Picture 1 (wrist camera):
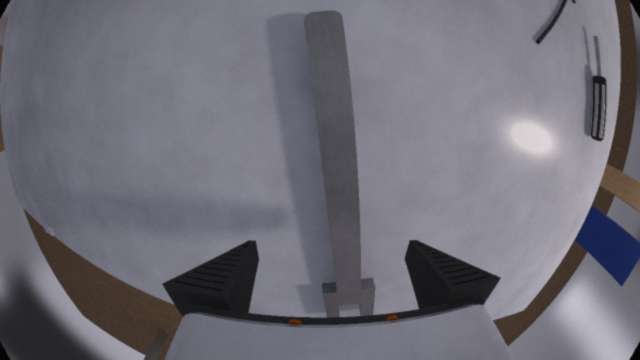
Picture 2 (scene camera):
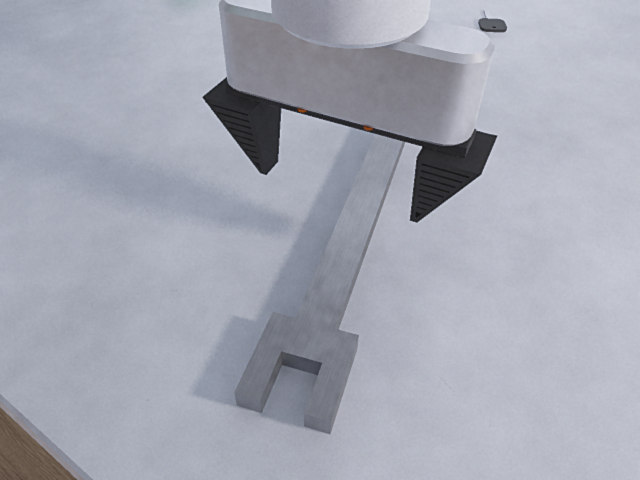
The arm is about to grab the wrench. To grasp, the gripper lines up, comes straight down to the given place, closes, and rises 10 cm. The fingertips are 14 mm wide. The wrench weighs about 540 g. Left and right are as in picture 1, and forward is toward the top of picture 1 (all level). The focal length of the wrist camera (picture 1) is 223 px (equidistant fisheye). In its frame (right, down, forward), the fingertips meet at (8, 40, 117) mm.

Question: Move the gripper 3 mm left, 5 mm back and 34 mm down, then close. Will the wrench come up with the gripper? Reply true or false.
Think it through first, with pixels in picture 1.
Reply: Open fingertips: (265, 224) and (385, 224)
Their height above the table: 5 mm
Way in: clear.
The fingers overlap it by 7 mm from their tips.
Width at the pads: 21 mm
Once gripped, the pads press on it about 5° from head-on.
Weight: about 540 g
Center of mass: (344, 226), 1 mm horizontally from the middle of where it's gripped
The pads can hold that.
Answer: true

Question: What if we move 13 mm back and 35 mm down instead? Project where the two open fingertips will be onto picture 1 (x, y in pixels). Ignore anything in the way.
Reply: (271, 233) and (388, 233)

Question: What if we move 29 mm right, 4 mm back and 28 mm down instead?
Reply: (310, 229) and (429, 226)
